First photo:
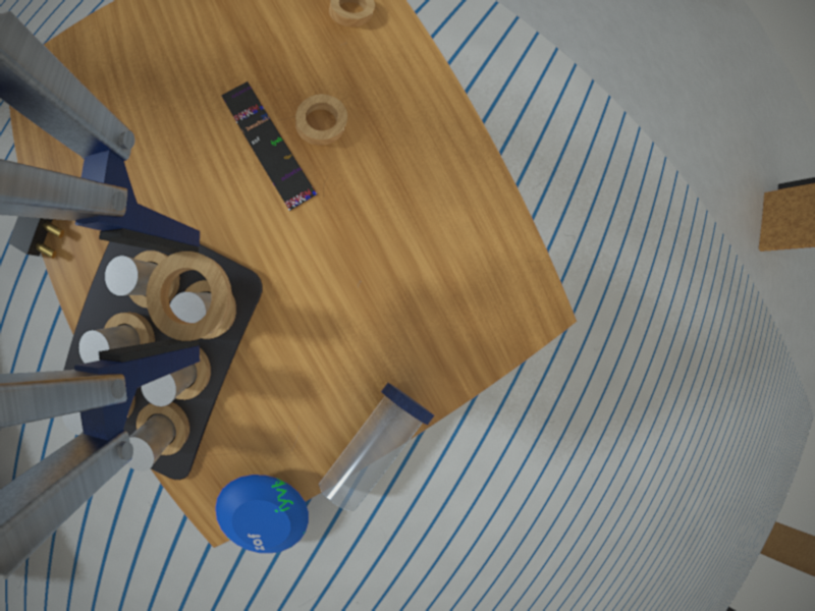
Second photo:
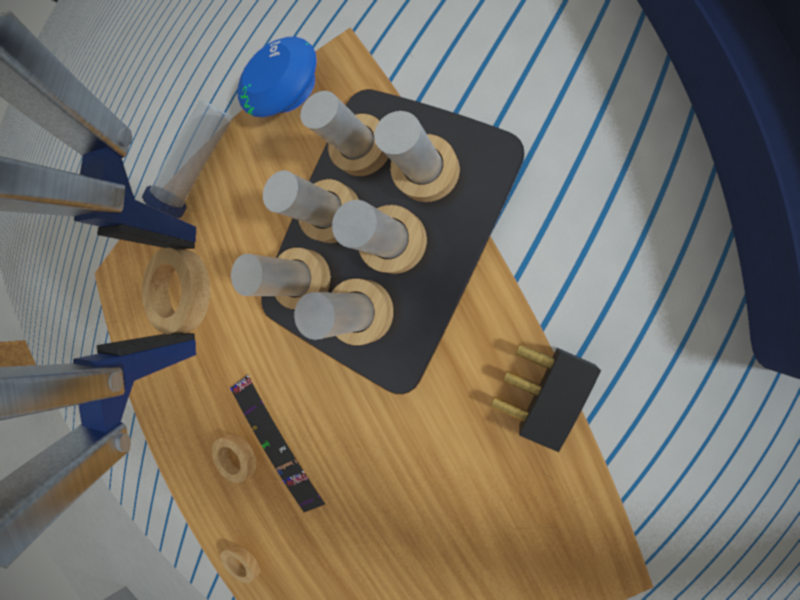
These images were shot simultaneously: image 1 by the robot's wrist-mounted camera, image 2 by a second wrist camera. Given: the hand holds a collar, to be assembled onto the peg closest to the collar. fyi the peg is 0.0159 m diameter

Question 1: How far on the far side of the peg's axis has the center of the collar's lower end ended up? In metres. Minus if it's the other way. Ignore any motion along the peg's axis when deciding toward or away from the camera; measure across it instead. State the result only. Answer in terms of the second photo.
+0.009
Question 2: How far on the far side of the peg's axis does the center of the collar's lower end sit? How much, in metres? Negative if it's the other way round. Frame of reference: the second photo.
+0.009
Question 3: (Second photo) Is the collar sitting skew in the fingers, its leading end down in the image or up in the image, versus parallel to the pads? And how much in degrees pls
0°
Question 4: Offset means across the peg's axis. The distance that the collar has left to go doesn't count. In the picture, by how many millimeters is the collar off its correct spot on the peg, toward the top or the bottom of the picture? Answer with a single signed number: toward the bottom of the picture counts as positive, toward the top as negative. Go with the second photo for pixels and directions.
+7 mm
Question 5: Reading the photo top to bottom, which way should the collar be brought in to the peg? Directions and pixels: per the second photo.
Toward the top
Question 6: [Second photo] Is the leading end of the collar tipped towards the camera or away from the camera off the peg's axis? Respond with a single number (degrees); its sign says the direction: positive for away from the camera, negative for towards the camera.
0
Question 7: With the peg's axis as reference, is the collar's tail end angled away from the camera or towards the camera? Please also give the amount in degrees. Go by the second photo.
0°
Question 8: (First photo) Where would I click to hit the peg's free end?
(187, 312)
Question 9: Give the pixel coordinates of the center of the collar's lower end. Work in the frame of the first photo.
(192, 296)
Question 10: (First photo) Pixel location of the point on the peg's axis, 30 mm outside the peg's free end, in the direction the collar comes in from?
(162, 316)
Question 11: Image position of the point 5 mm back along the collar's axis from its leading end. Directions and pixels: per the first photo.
(188, 296)
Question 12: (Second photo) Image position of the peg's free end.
(246, 274)
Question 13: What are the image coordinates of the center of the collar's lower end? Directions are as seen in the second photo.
(183, 290)
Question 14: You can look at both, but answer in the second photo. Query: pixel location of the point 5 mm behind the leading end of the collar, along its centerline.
(172, 290)
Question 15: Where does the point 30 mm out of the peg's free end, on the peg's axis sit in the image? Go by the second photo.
(186, 270)
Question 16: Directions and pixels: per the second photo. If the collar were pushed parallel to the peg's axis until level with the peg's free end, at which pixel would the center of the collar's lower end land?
(229, 291)
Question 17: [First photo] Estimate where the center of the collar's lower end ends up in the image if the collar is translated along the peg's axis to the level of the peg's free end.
(207, 296)
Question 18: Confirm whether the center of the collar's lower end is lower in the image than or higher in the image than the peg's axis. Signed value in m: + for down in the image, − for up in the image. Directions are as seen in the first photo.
-0.006
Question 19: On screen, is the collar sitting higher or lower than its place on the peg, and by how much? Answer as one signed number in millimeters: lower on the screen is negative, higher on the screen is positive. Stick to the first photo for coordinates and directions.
+6 mm
